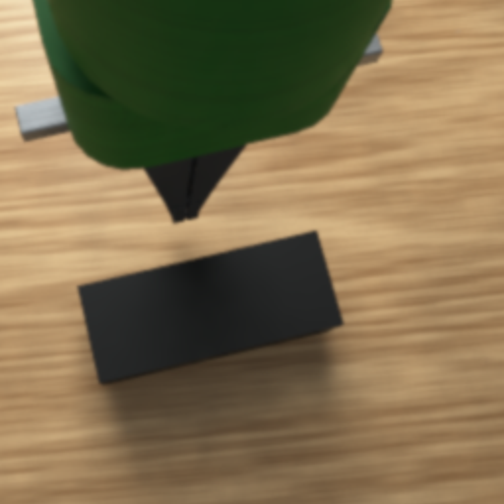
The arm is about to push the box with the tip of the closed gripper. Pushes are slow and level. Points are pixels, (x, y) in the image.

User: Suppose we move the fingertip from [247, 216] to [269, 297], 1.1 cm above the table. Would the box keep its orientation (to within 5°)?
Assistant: No.
